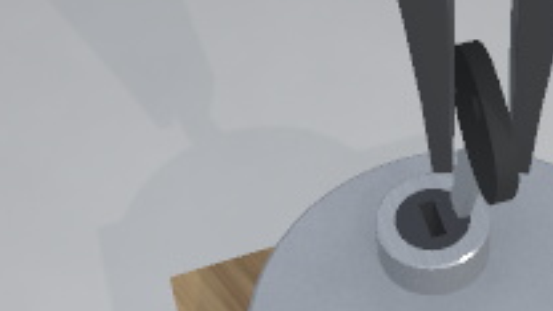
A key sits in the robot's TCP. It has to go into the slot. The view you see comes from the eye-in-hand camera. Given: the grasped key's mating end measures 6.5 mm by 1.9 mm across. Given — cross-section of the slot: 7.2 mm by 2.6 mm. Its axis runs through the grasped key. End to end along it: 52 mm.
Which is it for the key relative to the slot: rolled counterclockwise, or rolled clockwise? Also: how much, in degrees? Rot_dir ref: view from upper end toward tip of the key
Clockwise, 2°
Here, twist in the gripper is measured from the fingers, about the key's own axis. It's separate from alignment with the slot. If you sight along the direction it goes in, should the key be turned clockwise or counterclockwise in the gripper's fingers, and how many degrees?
Clockwise, 16 degrees
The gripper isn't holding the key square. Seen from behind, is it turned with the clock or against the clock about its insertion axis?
It's turned against the clock.
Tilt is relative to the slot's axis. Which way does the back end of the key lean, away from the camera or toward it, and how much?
Toward the camera, 21 degrees.
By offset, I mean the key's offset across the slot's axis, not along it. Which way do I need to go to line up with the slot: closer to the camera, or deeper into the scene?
Closer to the camera.
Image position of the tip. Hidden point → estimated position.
x=457, y=203
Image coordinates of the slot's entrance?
x=432, y=218
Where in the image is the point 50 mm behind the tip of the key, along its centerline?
x=490, y=100
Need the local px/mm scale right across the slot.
6.1
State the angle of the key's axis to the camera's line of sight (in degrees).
15°
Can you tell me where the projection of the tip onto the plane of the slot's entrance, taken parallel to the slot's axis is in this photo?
x=458, y=210
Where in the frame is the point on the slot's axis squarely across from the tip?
x=432, y=211
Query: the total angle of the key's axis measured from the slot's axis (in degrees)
22°
